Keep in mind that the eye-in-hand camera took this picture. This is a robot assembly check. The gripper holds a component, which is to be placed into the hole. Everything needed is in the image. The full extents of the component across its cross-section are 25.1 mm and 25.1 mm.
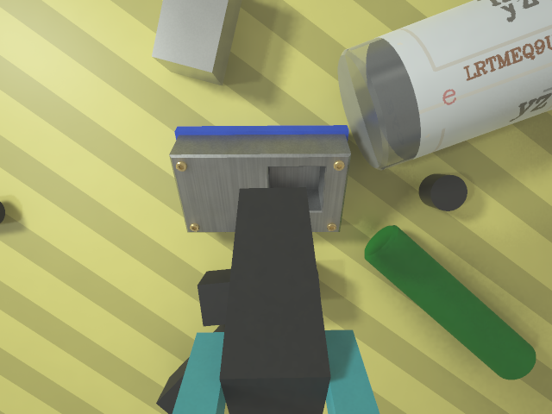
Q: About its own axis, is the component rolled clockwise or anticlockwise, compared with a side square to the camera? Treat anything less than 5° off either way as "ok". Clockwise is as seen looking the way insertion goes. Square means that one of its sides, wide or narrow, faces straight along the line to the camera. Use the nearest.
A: ok

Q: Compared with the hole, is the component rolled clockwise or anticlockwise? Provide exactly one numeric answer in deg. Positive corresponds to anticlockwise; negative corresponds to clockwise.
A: 0

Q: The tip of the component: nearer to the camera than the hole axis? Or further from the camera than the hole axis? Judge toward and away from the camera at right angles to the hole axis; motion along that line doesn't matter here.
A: nearer

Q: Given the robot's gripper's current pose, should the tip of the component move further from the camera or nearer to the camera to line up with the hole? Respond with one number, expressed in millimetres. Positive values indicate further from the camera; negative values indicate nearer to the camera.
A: +17.5

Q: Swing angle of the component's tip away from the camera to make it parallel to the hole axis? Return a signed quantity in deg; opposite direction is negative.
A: +3

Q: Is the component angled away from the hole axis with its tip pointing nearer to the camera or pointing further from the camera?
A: nearer

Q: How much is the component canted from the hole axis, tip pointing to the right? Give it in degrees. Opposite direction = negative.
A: -1
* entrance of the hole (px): (296, 190)
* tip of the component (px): (273, 212)
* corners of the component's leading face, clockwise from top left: (239, 188), (306, 187), (303, 233), (244, 234)
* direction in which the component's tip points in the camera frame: [-0.01, -0.66, 0.75]
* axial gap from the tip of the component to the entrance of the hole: 38.4 mm
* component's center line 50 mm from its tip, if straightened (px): (270, 323)
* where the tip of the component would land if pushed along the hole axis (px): (274, 162)
